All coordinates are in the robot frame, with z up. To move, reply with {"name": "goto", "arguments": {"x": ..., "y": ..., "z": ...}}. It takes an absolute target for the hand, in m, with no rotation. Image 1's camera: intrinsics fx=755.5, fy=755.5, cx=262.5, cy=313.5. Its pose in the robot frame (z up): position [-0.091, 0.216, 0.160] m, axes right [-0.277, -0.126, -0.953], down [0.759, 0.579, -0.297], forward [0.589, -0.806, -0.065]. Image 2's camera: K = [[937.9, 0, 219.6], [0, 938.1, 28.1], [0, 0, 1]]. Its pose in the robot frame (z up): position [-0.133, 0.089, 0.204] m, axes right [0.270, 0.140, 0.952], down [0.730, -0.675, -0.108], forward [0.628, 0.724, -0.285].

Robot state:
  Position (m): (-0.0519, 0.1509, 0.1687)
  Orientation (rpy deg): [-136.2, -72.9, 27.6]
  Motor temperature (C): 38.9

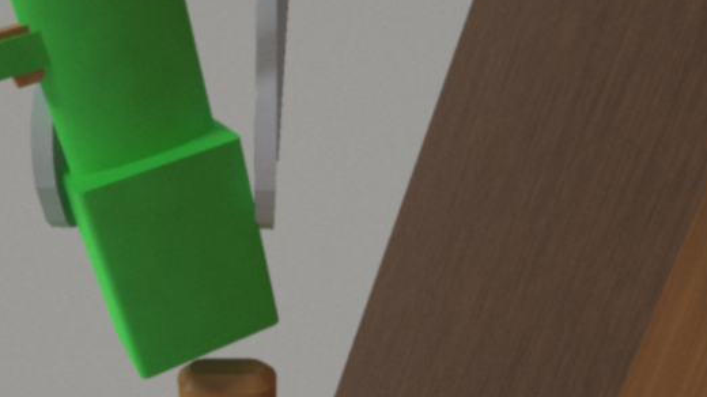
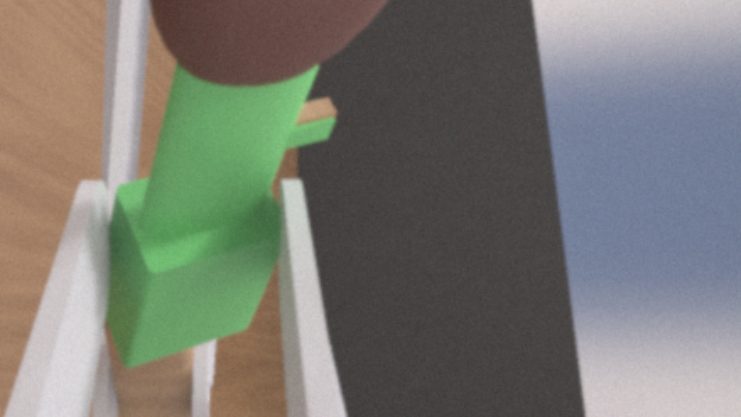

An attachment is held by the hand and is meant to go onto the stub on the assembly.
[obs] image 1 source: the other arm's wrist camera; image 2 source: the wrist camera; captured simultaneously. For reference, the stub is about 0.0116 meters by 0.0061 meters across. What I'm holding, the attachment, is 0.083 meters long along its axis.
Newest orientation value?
[-136.2, -72.9, 27.6]
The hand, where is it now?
(-0.0519, 0.1509, 0.1687)
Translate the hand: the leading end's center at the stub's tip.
{"name": "goto", "arguments": {"x": -0.0491, "y": 0.1524, "z": 0.1641}}
